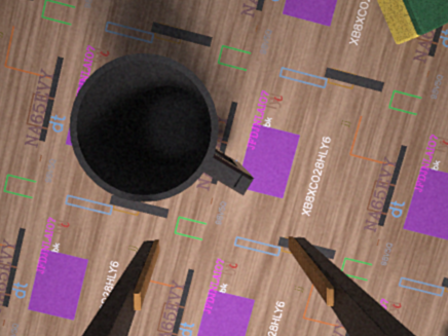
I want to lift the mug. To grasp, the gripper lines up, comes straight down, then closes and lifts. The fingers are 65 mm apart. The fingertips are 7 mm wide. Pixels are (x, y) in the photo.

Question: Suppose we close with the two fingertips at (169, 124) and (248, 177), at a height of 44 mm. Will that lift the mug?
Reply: Yes
